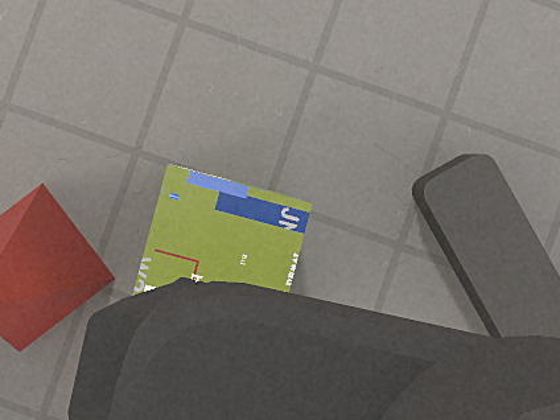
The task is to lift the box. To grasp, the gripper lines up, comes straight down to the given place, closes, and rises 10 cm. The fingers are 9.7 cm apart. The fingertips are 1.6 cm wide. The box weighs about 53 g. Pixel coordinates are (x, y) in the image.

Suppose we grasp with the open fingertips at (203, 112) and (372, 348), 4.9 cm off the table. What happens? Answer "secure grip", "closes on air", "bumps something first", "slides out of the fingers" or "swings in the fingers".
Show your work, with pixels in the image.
Way in: clear.
The fingers overlap it by 2.5 cm from their tips.
They meet a corner or a slope.
That's too steep for friction to hold.
Answer: slides out of the fingers
